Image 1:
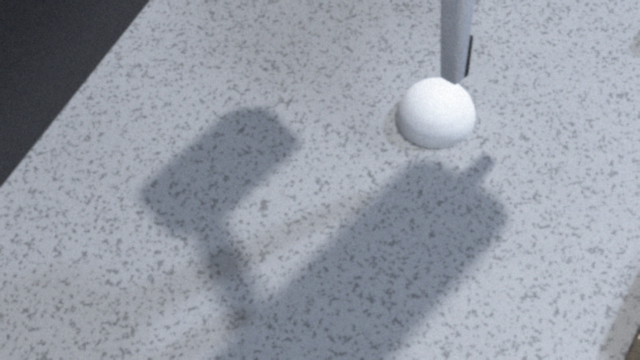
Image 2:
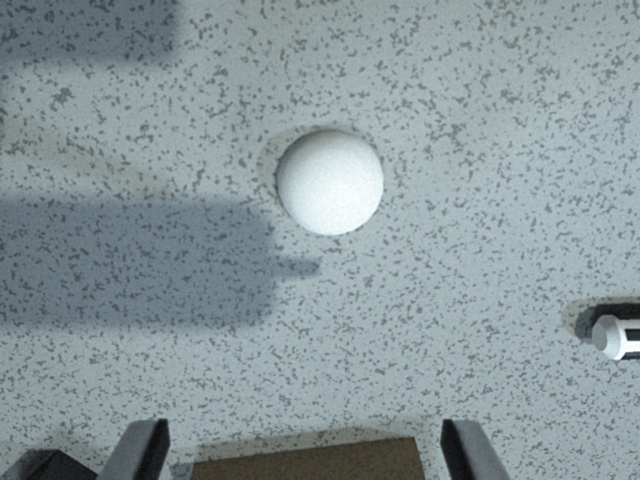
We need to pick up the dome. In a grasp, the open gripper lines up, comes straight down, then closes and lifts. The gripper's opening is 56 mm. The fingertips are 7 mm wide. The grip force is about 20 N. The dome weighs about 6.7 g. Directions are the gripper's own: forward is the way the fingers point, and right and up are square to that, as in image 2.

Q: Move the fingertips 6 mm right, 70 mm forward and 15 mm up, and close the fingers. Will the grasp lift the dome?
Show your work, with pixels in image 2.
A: Open fingertips: (242, 237) and (412, 238)
Their height above the table: 9 mm
Way in: clear.
The fingers overlap it by 3 mm from their tips.
They meet a corner or a slope.
That's too steep for friction to hold.
Answer: No.
